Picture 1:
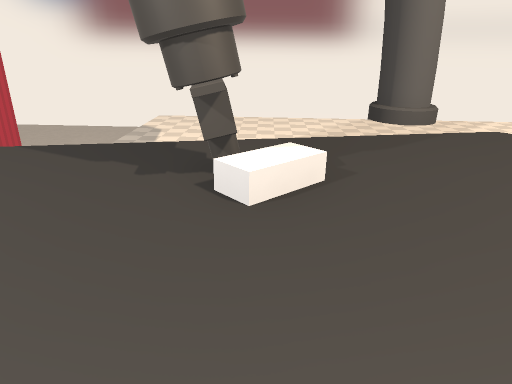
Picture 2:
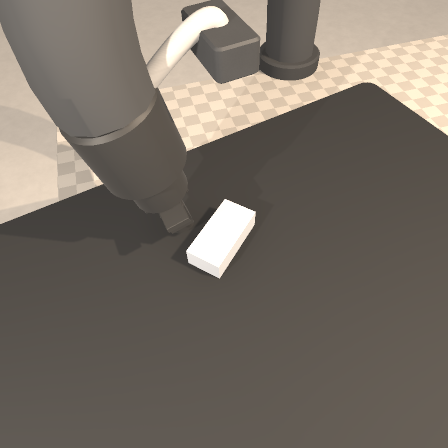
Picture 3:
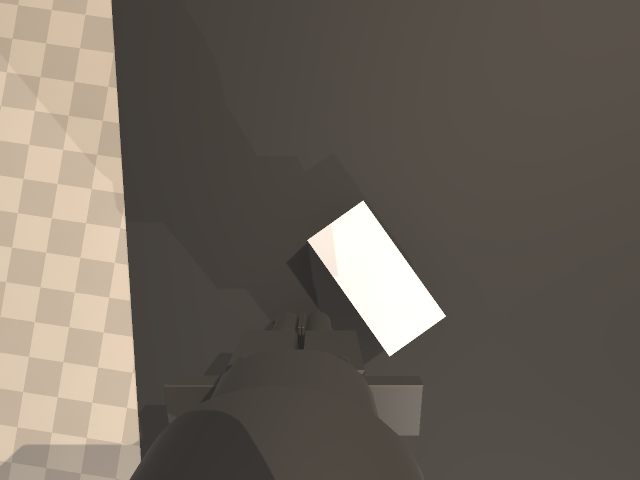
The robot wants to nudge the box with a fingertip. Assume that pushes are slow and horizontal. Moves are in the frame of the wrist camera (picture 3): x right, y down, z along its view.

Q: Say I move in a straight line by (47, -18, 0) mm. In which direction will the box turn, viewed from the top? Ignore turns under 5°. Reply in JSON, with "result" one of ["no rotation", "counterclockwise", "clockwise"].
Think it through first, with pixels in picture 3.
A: The push goes from (303, 329) to (389, 296).
In picture 3, it goes mostly right.
The center of mass is at (372, 276).
The push's line passes below the center of mass.
Pushing right, below the center of mass, turns it counterclockwise.
Answer: {"result": "counterclockwise"}
